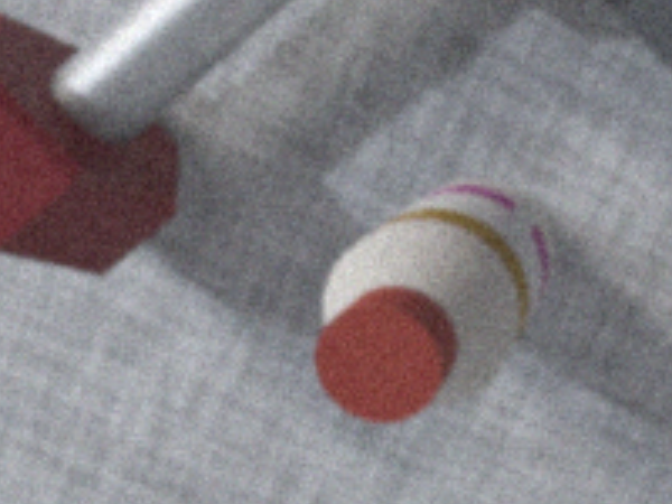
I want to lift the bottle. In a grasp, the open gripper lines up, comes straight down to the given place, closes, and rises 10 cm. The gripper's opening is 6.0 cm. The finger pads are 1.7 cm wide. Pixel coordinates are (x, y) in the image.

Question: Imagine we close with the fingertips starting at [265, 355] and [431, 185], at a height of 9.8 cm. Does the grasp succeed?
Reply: No.
